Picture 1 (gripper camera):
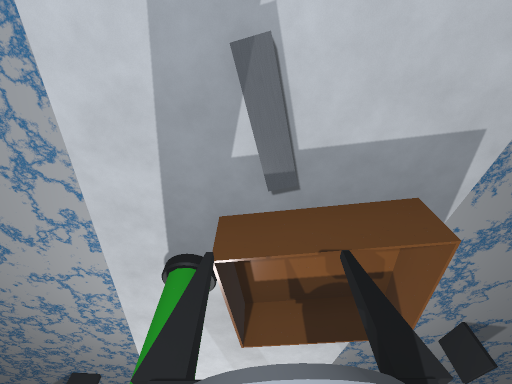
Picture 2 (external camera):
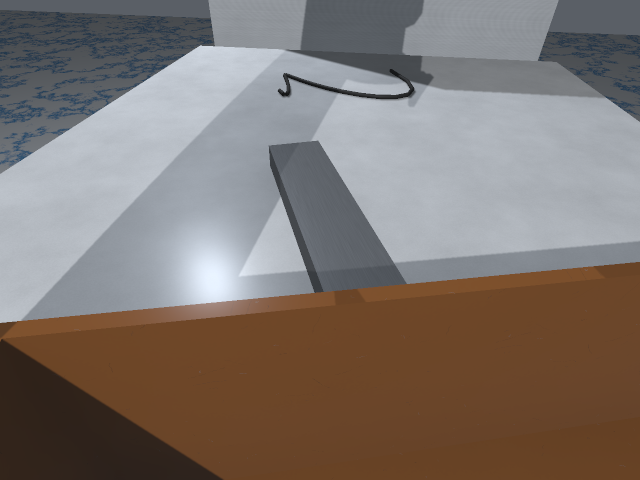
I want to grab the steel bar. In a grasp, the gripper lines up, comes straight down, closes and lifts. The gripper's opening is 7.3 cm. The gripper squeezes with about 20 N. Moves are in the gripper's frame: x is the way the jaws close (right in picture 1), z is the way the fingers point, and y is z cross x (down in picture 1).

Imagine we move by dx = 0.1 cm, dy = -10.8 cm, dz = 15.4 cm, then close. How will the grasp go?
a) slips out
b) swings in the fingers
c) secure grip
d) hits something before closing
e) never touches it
a

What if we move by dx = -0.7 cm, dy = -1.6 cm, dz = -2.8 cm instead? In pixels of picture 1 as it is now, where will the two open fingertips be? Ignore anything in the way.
(183, 281) and (350, 279)

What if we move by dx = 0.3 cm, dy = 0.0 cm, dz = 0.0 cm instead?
(219, 254) and (346, 253)
